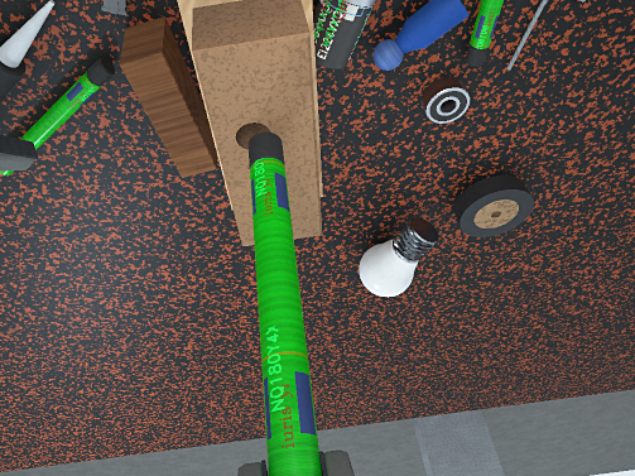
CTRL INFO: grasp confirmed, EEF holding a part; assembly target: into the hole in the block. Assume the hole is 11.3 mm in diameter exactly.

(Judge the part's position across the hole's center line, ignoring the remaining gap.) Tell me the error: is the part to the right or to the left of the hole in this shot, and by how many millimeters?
To the right, 3.4 millimeters
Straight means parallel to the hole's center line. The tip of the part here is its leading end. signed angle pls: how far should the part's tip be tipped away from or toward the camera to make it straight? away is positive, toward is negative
+3°
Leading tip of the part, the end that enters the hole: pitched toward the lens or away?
Toward the lens
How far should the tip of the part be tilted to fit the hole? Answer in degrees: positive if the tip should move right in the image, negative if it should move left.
-2°
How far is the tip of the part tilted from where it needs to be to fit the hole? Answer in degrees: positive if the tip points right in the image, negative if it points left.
+2°
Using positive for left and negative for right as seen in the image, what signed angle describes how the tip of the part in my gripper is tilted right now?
-2°
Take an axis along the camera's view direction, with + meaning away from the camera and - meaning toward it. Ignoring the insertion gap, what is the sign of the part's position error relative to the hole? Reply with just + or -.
+
